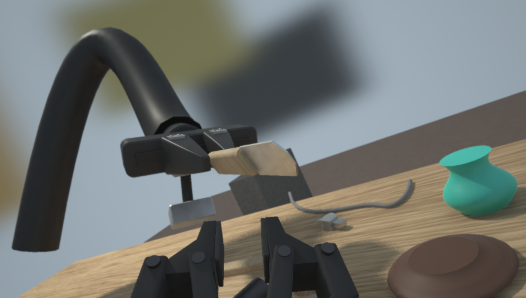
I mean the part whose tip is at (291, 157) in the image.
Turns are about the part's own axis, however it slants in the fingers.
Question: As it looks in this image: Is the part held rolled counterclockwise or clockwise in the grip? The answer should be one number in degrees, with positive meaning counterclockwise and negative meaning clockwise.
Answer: +31
